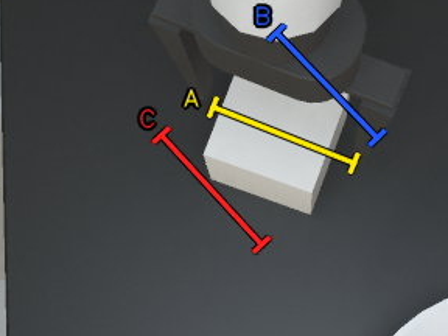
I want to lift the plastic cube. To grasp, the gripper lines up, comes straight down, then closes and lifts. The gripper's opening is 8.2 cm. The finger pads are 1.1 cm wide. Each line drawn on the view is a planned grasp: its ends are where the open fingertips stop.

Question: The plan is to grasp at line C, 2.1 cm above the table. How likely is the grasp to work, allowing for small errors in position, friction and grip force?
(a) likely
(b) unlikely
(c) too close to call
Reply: b
